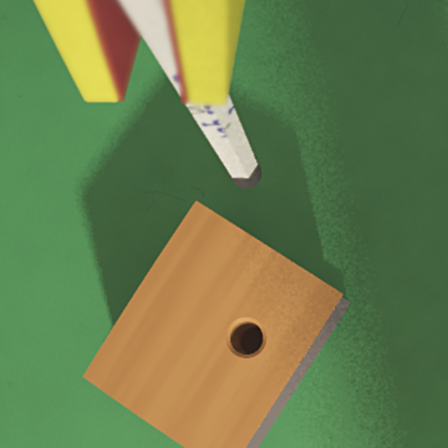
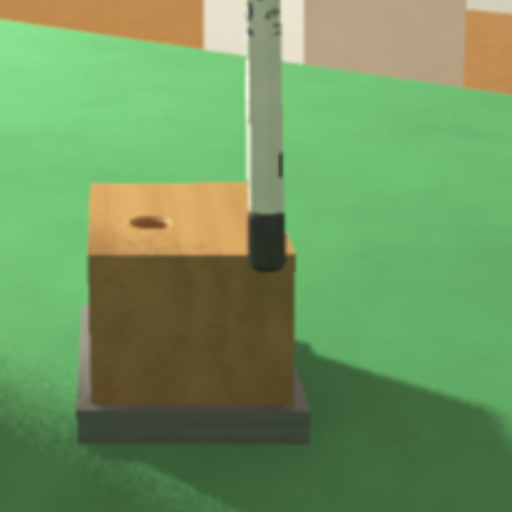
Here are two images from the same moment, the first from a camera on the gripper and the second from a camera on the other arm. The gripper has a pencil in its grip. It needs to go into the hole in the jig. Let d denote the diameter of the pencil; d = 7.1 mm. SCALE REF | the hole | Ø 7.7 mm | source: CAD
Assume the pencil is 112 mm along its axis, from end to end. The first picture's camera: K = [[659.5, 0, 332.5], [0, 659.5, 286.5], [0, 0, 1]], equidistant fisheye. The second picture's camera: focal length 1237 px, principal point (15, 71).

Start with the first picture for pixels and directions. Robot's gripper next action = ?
Swing the pencil's rear end 4° toward the top of the picture, pivoting on its leading end. Shift the pencil 37.8 mm toward the bottom of the picture. Then push it straight in.
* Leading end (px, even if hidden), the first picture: (247, 174)
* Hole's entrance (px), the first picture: (246, 337)
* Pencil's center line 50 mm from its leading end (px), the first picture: (212, 109)
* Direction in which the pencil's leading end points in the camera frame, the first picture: [-0.02, 0.04, 1.00]
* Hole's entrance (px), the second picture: (150, 222)
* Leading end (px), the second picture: (266, 268)
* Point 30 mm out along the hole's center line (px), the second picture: (149, 85)
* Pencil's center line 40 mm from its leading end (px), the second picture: (263, 56)
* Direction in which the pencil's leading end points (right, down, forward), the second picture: [0.04, 0.99, 0.12]
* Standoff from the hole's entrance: 1.3 mm
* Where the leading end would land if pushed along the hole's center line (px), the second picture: (266, 275)
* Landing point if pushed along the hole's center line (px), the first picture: (247, 176)

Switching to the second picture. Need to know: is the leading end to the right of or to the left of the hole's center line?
Right

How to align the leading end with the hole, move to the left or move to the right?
Left
